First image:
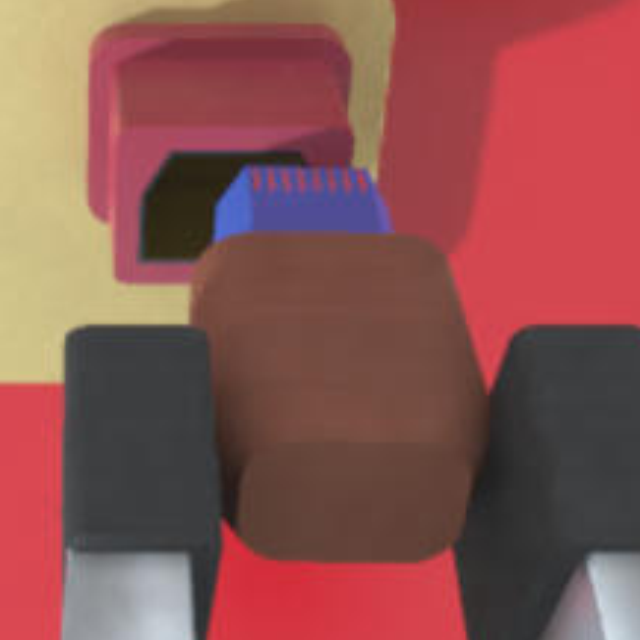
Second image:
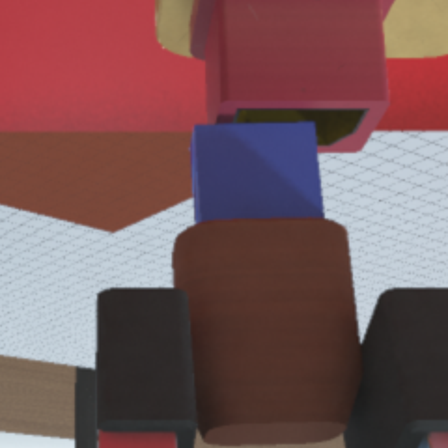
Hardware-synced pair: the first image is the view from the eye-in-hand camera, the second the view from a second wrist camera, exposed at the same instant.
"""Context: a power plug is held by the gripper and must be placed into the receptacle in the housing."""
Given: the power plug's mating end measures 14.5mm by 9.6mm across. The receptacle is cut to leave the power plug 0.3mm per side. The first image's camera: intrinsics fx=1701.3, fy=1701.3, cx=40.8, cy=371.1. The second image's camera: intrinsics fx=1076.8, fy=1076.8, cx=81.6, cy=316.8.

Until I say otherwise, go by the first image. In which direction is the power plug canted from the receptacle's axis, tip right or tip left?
right
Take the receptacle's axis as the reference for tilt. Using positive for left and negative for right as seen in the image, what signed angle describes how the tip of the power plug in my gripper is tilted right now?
-2.5°
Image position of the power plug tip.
(300, 214)
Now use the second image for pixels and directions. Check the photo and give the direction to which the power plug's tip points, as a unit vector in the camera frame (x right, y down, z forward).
[-0.03, -0.94, 0.33]
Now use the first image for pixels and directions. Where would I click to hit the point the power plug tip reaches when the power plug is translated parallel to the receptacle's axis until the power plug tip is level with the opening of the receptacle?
(298, 205)
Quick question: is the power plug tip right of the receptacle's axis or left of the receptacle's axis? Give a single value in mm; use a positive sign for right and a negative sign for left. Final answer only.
5.7
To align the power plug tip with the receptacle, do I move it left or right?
left
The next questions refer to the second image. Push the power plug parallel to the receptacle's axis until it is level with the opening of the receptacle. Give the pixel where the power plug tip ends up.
(247, 129)
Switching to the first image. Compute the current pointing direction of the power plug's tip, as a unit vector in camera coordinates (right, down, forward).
[0.03, -0.60, 0.80]
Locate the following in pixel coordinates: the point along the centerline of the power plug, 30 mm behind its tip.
(340, 435)
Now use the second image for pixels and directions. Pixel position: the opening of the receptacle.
(294, 128)
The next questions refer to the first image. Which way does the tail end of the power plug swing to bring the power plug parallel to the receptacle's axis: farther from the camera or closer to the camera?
closer
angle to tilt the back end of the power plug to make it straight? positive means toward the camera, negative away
+3.4°
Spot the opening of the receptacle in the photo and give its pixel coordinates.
(231, 207)
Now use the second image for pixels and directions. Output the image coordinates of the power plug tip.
(248, 141)
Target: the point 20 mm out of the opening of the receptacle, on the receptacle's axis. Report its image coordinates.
(303, 280)
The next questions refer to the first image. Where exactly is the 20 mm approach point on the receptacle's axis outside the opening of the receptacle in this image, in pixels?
(255, 329)
